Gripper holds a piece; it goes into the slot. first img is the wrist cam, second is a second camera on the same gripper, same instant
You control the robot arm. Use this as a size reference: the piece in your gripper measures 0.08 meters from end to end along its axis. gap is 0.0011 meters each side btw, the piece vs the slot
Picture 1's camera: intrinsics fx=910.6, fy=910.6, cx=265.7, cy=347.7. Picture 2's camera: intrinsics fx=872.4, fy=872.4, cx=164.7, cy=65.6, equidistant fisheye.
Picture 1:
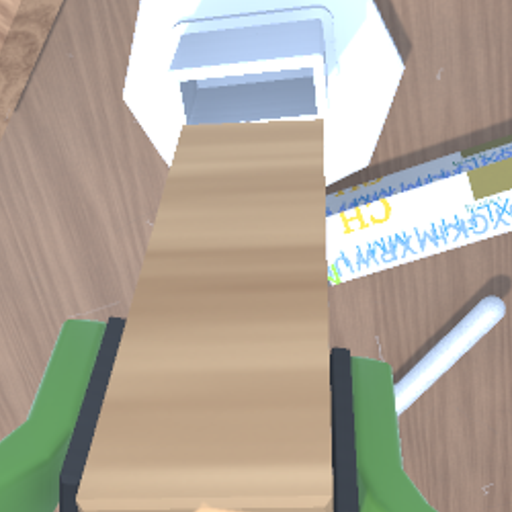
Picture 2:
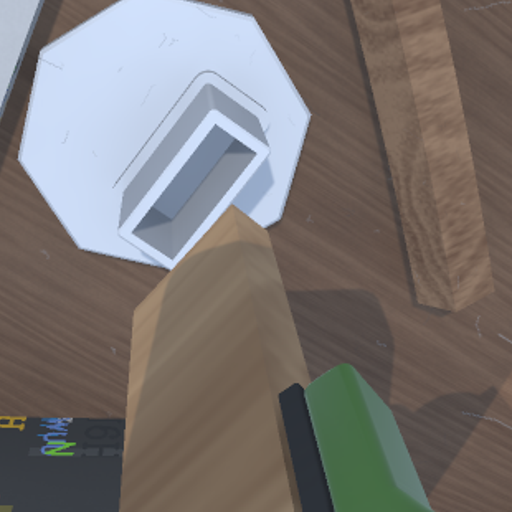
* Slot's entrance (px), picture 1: (248, 97)
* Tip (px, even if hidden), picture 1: (254, 140)
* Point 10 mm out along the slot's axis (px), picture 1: (245, 120)
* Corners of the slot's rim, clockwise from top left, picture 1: (178, 81), (313, 66), (317, 114), (187, 127)
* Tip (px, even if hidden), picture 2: (199, 270)
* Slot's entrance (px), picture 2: (193, 194)
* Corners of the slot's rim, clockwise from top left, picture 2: (215, 123), (257, 153), (172, 260), (131, 232)
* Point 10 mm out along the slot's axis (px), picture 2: (195, 215)
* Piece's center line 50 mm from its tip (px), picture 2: (218, 490)
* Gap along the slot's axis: 23.5 mm
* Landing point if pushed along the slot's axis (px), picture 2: (194, 211)
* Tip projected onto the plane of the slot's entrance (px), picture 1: (261, 85)
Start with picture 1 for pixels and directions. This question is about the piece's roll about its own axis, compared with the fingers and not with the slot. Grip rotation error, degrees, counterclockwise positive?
+12°
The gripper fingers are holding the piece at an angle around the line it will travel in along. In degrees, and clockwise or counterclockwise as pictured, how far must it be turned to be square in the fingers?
12 degrees, clockwise
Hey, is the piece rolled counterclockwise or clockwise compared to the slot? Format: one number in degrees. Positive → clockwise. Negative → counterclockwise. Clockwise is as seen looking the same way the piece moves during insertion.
4
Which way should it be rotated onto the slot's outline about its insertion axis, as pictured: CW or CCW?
CCW
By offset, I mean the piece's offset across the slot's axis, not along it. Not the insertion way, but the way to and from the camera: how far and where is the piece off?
2.6 mm too close to the camera
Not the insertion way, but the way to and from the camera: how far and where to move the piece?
2.6 mm farther from the camera
